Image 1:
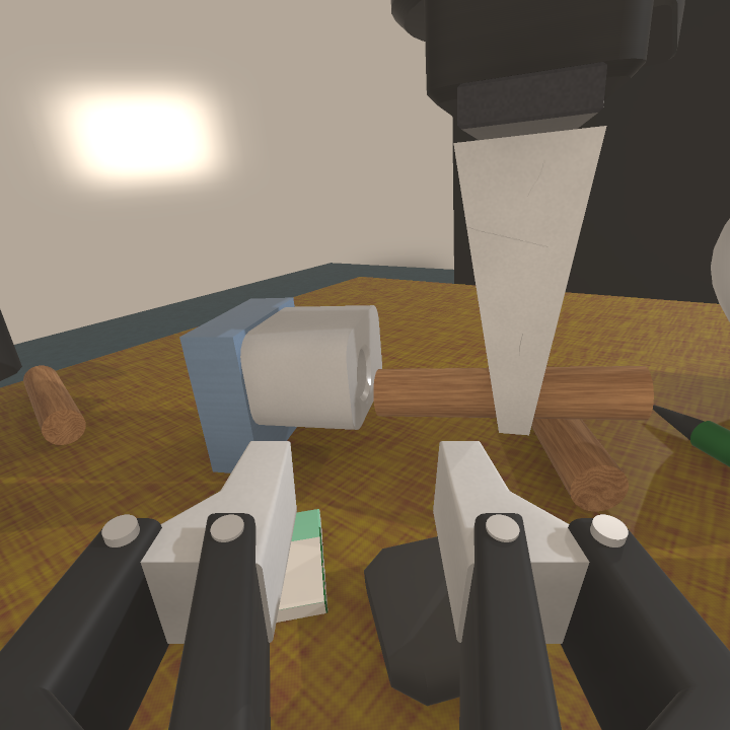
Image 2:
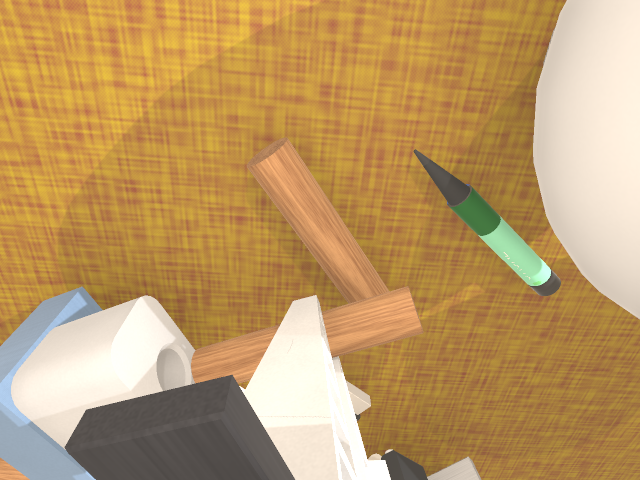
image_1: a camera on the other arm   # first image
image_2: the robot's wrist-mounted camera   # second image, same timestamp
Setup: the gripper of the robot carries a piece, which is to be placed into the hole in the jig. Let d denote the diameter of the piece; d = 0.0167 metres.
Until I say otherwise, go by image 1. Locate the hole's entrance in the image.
(364, 372)

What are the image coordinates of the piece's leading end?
(379, 392)

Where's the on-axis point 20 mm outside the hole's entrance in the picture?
(418, 373)

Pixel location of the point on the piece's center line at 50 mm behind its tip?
(527, 392)

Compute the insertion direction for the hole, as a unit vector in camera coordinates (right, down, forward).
[-0.97, -0.01, 0.25]

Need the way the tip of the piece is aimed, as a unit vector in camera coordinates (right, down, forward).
[-0.96, 0.01, 0.26]

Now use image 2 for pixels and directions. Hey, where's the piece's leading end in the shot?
(203, 369)

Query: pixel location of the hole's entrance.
(175, 371)

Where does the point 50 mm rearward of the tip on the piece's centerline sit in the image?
(324, 335)

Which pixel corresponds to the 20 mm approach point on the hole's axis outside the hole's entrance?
(222, 356)

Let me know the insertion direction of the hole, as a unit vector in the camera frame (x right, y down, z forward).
[-0.93, 0.33, 0.16]

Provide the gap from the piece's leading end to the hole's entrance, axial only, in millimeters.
6.8 mm

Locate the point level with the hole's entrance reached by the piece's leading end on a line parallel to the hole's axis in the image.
(188, 374)

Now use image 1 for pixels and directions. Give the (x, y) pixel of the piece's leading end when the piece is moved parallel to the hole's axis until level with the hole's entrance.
(360, 391)

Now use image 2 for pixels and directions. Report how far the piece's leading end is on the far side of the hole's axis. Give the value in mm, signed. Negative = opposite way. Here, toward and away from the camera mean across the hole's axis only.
8.1

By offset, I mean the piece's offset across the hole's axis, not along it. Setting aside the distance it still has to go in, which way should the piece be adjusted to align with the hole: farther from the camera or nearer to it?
Nearer

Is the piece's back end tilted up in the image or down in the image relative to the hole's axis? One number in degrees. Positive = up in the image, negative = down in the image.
-1

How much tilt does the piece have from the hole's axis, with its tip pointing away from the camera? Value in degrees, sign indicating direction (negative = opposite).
1

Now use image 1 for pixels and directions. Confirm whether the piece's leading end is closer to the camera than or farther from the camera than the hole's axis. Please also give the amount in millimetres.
Closer, 4.8 mm

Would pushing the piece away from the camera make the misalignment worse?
No

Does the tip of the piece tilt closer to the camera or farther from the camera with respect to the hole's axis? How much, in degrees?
Farther, 1°
